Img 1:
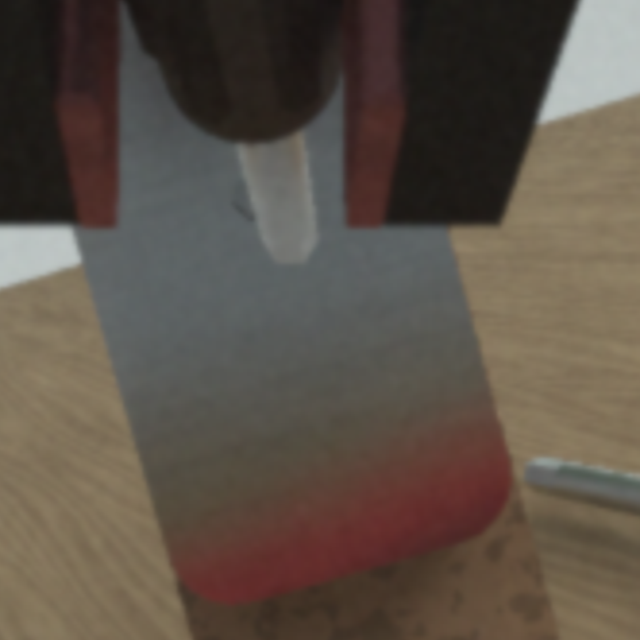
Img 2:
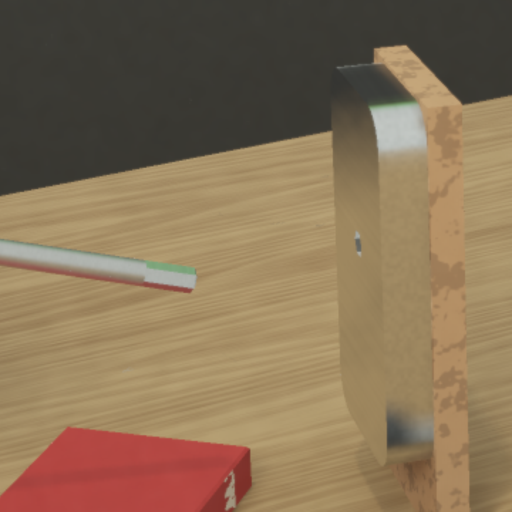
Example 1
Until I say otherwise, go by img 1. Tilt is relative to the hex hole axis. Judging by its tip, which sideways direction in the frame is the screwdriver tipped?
Right
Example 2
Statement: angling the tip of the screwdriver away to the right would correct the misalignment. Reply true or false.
false
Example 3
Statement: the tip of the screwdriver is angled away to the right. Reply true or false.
true
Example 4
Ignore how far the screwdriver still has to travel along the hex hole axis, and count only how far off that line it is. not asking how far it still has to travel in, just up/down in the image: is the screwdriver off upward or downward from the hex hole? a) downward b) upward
a
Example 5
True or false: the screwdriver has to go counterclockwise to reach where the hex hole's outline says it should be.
True.
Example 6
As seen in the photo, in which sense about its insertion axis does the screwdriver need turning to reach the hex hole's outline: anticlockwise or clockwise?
anticlockwise
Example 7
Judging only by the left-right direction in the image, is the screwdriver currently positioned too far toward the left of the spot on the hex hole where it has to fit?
No
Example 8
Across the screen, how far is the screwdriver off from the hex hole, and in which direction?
2.8 mm to the right
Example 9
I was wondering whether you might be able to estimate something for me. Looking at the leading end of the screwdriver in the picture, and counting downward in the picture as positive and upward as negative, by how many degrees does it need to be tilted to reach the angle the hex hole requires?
-15.9°
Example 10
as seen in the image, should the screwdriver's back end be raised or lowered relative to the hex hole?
it should be lowered.
